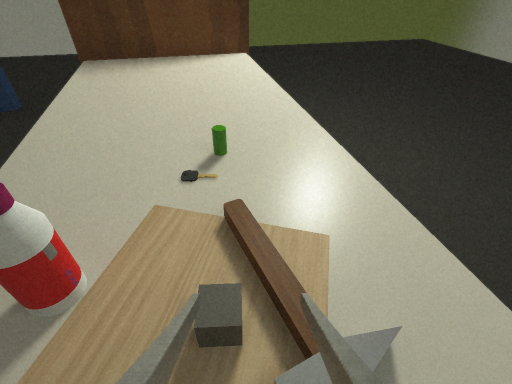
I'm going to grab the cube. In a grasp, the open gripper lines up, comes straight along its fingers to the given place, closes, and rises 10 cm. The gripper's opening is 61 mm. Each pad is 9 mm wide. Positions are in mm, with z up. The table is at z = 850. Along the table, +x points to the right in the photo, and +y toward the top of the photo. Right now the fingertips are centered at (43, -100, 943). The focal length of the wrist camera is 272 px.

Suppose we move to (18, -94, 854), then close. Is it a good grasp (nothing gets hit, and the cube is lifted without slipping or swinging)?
No

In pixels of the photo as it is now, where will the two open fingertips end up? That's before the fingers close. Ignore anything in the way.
(182, 348) and (255, 348)

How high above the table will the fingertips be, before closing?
4 mm

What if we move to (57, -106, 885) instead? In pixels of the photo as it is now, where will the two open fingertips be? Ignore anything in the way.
(226, 349) and (310, 348)

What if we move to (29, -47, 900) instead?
(199, 267) and (270, 267)

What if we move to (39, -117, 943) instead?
(187, 328) and (296, 328)

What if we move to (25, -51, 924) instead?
(189, 253) and (266, 253)

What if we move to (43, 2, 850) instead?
(224, 257) and (279, 257)

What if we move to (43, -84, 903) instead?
(209, 307) and (291, 307)

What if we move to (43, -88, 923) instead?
(205, 298) and (293, 298)
